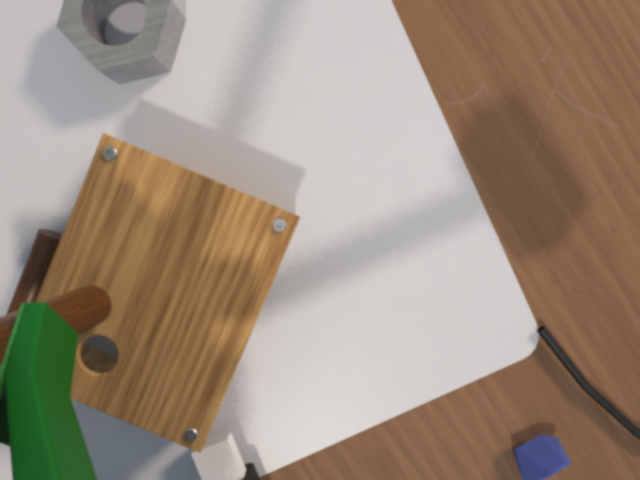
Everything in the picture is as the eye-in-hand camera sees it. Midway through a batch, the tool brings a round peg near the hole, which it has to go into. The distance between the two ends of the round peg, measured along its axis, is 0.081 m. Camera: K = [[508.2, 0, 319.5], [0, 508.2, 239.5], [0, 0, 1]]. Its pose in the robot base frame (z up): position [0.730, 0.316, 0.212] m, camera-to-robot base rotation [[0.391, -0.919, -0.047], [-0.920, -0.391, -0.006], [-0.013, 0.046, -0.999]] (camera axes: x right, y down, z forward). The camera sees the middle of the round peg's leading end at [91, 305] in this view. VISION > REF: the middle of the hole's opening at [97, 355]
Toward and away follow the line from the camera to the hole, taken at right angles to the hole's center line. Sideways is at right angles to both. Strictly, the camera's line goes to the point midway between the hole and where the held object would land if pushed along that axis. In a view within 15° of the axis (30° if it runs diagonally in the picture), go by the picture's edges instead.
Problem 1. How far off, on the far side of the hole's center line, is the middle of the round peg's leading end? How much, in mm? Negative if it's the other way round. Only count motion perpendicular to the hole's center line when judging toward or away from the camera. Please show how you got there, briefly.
Tip at [91, 305], hole at [97, 355]
Gap along the axis ≈ 7.6 mm
Pushed straight in, it lands at [101, 301]
Its miss has a component of 27.5 px toward the camera
Scale that way ≈ 2.8 px/mm
Offset = 27.5 / 2.8 = 9.8 mm
So: -9.8
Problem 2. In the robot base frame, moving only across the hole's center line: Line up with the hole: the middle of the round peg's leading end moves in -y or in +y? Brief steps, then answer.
Move down in the image ≈ 16.3 mm, along [-0.65, -0.76, 0.00]
Move away from the camera ≈ 9.8 mm, along [-0.76, 0.65, 0.00]
y: 16.3 × -0.76 + 9.8 × 0.65 = -6.0 mm
So: -y
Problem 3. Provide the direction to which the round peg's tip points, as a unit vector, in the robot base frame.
[0.02, 0.03, -1.00]
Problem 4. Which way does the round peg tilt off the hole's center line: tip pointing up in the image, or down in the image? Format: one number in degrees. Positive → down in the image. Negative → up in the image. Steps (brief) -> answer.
Tip at [91, 305]
30 mm back along its center line: [43, 327]
If it were straight, that would be at [41, 324]
The difference has a component of 3.8 px down in the image
At about 3.62 px/mm, that's 3.8 / 3.62 = 1.0 mm
Its back end leans asin(1.0 / 30) = 2° that way, so its tip points up in the image
So: -2
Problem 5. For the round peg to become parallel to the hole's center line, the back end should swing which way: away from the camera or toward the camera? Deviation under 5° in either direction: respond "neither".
neither
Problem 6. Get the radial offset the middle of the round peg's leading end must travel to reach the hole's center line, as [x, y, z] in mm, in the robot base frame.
[-18.1, -5.9, 0.0]
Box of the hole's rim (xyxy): [78, 335, 117, 374]
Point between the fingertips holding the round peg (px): [14, 321]
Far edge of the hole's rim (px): [80, 363]
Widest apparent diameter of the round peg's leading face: 41 px
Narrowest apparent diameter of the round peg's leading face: 39 px
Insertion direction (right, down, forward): [0.01, -0.05, 1.00]
